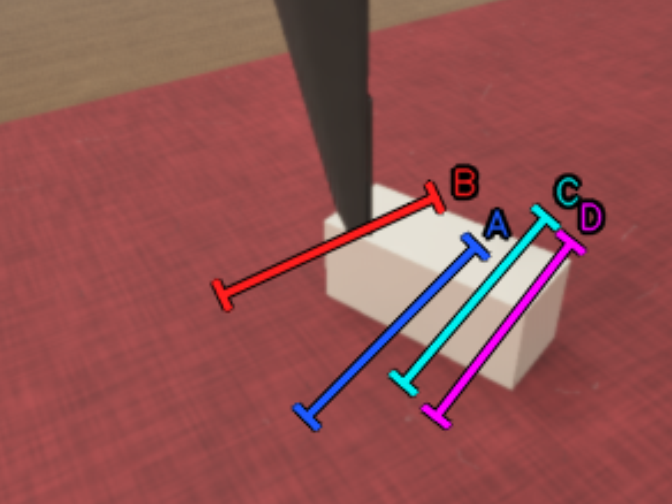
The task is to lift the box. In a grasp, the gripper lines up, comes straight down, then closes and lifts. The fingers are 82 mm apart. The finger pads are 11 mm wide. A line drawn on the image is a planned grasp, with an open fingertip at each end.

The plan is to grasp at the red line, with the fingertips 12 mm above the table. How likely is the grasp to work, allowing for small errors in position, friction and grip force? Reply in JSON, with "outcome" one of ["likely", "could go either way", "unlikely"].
{"outcome": "unlikely"}
